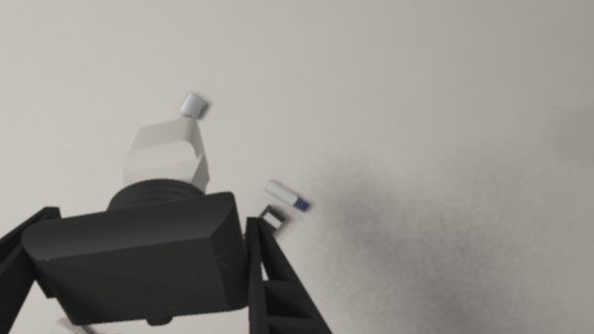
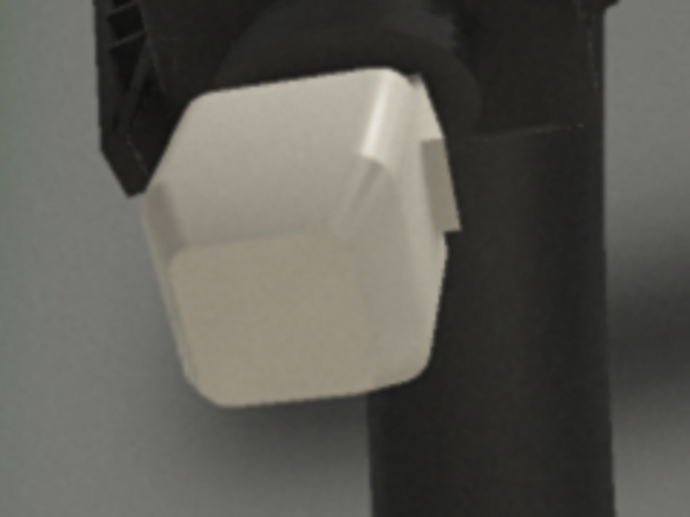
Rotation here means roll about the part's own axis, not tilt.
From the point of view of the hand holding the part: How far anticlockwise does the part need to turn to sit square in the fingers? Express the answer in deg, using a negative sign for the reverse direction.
-14
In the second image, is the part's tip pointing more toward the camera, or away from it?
Toward
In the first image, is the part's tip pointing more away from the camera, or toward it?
Away
